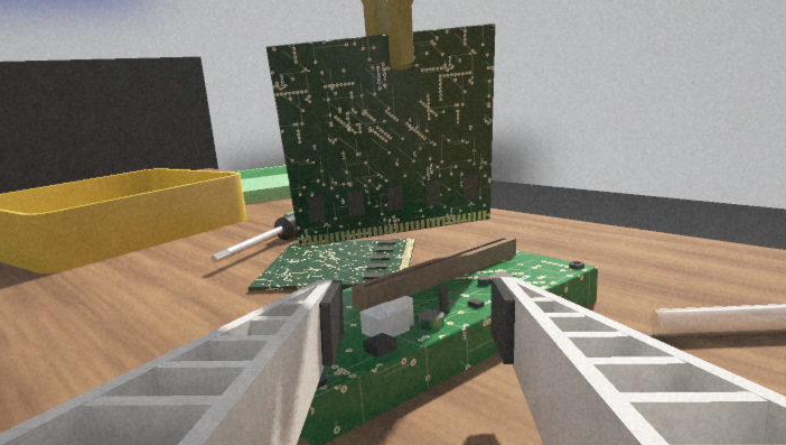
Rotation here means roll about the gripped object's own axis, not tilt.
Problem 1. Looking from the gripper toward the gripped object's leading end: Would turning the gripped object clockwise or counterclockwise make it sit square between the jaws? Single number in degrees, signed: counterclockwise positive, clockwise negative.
30.8
